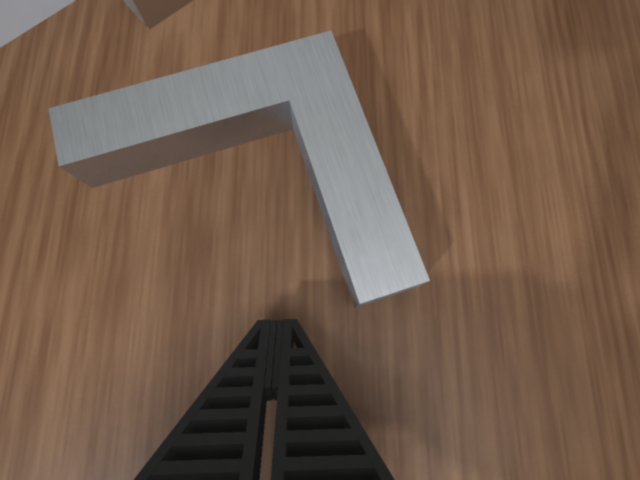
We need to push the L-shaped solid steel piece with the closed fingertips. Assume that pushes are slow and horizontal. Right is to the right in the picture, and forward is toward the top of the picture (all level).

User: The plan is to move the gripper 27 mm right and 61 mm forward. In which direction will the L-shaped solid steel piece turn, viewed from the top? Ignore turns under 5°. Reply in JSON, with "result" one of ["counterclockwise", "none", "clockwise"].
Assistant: {"result": "counterclockwise"}

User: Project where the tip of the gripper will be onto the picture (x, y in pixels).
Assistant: (352, 165)

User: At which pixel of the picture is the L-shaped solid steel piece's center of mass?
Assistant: (267, 144)

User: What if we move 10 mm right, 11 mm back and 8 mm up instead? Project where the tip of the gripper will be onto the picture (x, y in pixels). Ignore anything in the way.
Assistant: (305, 360)

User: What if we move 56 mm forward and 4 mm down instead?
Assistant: (282, 181)
